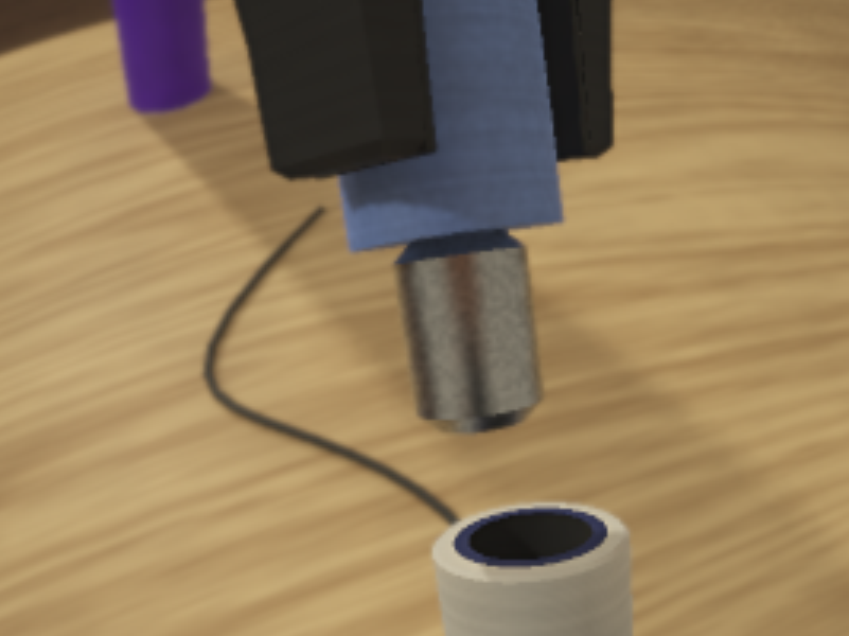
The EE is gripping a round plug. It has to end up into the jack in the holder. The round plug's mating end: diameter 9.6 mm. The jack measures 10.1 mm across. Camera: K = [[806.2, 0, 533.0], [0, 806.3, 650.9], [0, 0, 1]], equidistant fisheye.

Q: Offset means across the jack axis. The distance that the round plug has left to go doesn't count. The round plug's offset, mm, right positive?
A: -2.8 mm
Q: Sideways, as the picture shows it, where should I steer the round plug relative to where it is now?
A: Further right
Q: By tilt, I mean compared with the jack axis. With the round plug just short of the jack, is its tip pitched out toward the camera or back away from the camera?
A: Out toward the camera
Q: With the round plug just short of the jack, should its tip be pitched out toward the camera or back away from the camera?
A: Back away from the camera
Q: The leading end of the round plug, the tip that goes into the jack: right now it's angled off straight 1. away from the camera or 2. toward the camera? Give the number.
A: 2
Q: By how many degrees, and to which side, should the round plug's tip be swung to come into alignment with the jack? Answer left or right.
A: 2 degrees, left
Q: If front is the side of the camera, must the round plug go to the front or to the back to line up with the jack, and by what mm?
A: To the back, 2.1 mm.
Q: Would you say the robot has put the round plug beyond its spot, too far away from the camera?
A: No
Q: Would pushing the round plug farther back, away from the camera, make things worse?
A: No
